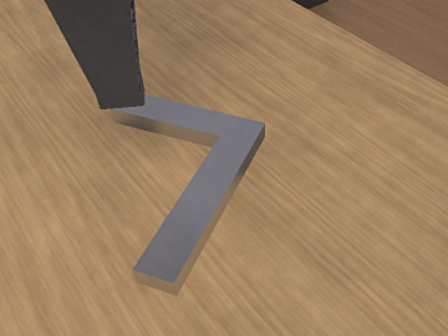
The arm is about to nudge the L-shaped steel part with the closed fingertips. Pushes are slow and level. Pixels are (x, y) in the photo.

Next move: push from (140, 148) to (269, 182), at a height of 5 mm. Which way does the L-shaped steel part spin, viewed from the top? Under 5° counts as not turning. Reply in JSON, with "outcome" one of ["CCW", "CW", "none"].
{"outcome": "none"}
